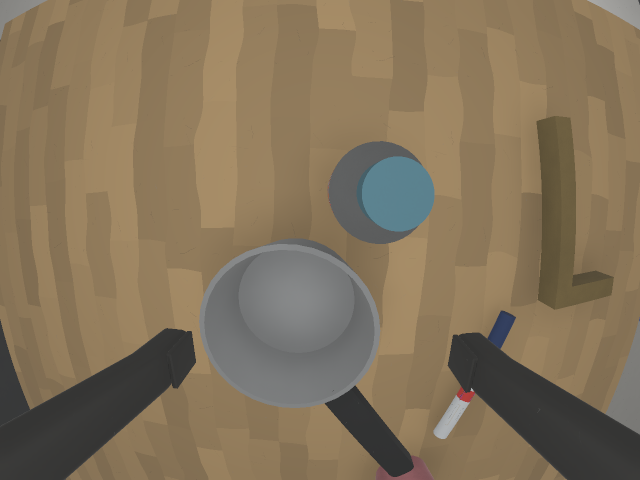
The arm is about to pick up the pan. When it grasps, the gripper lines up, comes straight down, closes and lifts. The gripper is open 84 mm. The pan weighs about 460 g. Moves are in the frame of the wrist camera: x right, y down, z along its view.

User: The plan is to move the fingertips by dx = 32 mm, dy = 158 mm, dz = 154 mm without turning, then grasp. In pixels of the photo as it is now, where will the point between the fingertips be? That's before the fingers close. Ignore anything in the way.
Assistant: [355, 452]

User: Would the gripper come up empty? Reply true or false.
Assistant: true

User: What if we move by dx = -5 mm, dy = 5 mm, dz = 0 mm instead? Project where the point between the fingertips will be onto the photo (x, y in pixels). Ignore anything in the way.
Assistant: [306, 368]

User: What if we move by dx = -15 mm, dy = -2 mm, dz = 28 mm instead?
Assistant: [284, 323]

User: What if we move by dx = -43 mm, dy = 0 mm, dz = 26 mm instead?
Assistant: [214, 328]

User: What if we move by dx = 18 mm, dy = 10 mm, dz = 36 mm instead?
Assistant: [362, 347]

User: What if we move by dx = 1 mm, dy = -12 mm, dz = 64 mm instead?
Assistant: [323, 287]

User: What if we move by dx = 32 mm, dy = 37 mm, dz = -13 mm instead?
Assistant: [421, 466]

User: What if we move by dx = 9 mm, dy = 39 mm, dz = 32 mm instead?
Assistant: [342, 409]

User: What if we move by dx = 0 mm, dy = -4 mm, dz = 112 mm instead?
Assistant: [321, 289]
